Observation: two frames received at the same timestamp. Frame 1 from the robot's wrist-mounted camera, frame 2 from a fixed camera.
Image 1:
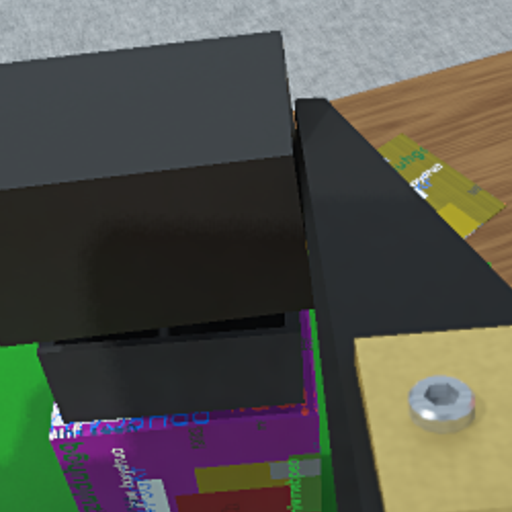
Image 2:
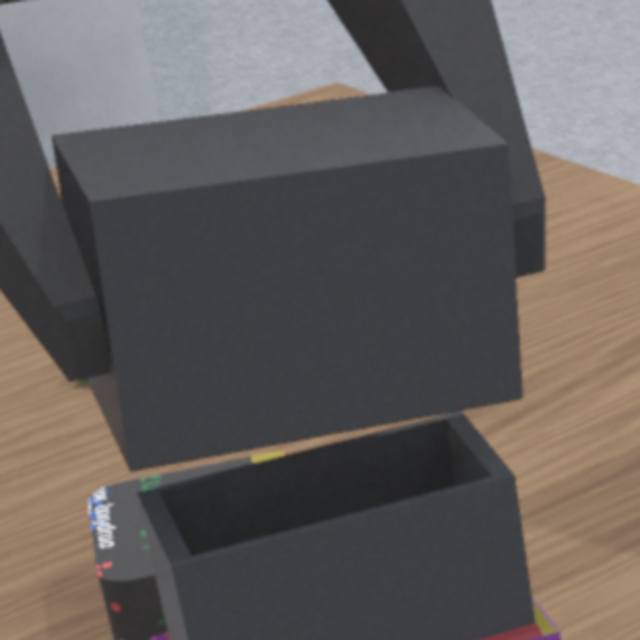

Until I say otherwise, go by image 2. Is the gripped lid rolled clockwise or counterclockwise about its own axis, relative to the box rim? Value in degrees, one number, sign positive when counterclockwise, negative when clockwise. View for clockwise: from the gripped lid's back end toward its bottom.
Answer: 0

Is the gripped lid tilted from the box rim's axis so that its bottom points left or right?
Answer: left

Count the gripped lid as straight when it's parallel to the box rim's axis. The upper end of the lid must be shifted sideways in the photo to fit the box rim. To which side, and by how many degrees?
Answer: Left, 4°

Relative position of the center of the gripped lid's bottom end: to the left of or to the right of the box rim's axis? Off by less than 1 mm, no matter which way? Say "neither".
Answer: neither

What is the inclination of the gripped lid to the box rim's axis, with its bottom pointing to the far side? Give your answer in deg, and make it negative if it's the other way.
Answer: -1

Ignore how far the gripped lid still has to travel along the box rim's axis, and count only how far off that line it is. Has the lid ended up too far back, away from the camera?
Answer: Yes
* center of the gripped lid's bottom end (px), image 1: (161, 261)
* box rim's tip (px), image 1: (172, 289)
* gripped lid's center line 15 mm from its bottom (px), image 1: (139, 190)
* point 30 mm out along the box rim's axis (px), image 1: (144, 149)
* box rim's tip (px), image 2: (324, 483)
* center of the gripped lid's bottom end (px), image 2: (305, 394)
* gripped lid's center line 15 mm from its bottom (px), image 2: (292, 269)
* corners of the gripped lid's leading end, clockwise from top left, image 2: (89, 389), (457, 326), (523, 400), (129, 473)
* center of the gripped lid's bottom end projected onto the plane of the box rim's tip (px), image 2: (320, 474)
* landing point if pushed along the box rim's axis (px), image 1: (170, 303)

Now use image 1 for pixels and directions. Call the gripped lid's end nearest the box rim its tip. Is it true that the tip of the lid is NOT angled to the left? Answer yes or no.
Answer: yes
